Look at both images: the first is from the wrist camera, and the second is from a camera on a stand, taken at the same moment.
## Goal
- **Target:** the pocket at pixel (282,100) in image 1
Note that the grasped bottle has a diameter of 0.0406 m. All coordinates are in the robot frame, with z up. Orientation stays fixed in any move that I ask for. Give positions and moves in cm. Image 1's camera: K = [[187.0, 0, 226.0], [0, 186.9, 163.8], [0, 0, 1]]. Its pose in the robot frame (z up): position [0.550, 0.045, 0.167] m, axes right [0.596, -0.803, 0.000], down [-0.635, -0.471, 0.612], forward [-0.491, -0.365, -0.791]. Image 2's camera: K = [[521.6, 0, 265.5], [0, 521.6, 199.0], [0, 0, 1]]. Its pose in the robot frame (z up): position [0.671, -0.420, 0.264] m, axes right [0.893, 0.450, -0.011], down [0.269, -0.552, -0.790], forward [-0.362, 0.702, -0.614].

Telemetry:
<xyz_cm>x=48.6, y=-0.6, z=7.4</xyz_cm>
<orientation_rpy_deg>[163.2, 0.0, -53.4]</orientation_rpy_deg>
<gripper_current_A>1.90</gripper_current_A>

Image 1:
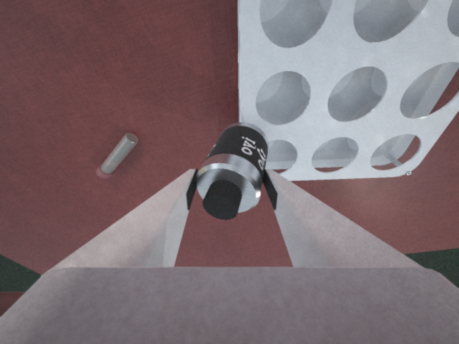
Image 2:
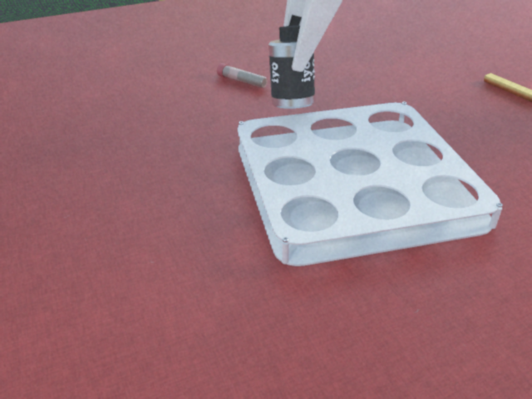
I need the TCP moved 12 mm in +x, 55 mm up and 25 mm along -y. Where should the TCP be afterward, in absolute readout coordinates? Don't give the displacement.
x=49.8, y=-3.1, z=12.9

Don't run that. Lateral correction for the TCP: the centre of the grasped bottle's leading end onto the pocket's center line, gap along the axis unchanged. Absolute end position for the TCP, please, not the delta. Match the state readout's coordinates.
x=52.9, y=-1.1, z=7.4
